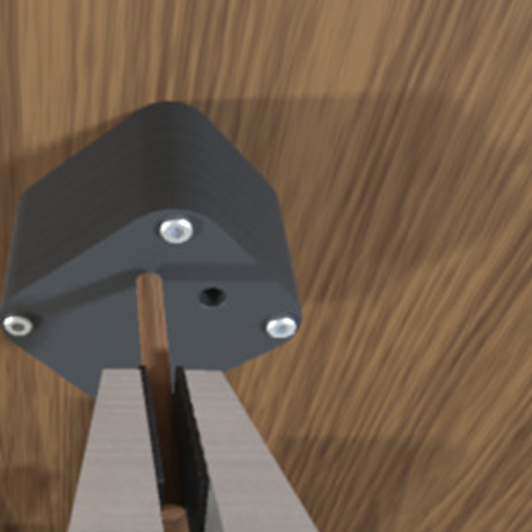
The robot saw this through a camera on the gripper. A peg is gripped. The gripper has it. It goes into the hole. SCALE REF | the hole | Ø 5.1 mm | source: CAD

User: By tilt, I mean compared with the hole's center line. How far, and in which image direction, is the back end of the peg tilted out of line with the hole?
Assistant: 3° to the right
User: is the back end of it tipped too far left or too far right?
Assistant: right
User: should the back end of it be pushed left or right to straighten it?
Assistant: left
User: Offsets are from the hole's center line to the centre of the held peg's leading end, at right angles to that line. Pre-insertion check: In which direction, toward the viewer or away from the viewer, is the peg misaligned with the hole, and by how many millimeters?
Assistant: Toward the viewer, 7.4 mm
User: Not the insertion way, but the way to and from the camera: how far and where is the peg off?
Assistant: 7.4 mm too close to the camera
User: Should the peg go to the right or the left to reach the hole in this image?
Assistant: The right
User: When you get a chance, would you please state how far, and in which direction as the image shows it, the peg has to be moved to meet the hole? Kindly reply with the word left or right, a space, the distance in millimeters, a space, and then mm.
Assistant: right 10.9 mm
